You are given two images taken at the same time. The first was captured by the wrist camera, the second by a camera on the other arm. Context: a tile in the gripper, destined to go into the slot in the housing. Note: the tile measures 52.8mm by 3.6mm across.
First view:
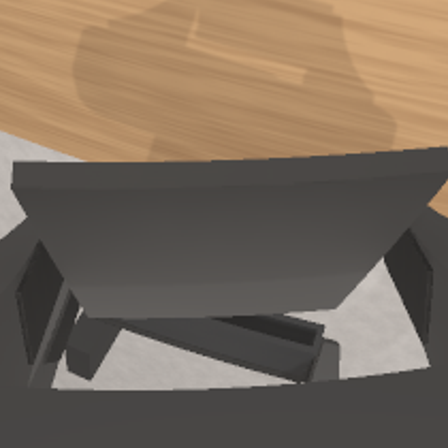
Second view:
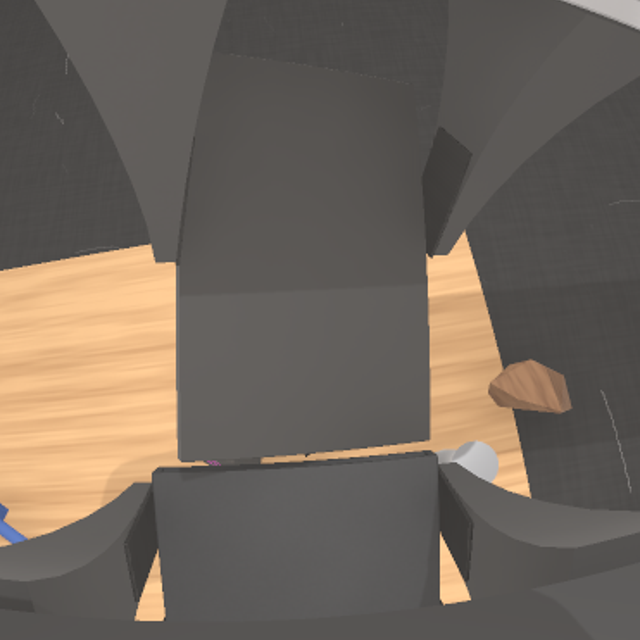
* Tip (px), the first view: (212,309)
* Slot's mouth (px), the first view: (197,304)
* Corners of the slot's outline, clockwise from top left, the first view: (87,259), (317,329), (312,346), (81,274)
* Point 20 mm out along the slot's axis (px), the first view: (194,280)
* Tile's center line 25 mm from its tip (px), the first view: (217,282)
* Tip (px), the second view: (312,451)
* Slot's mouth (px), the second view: (294,464)
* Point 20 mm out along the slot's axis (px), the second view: (288,364)
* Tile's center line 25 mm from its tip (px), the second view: (311,325)
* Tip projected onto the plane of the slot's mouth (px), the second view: (313,463)
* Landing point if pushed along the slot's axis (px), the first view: (212,311)
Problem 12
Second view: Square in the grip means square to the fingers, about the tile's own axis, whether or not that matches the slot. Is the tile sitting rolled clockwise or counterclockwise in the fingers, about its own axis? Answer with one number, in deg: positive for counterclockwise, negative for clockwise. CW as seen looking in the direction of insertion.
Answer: 0
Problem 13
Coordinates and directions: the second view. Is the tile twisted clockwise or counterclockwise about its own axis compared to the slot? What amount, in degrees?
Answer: 21° counterclockwise
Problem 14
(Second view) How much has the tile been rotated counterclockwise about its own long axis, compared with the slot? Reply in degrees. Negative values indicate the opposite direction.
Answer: 21
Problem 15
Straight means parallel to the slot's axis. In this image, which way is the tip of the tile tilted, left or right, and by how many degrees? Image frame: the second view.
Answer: Left, 3 degrees
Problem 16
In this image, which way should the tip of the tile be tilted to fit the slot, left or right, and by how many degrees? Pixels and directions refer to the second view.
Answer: Right, 3 degrees
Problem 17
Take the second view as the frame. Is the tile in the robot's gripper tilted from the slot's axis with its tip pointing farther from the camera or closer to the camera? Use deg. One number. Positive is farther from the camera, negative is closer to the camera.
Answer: 1
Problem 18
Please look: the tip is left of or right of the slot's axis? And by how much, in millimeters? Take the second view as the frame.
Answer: 3.7 mm right
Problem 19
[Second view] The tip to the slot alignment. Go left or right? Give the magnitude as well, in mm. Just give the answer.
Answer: 3.7 mm left
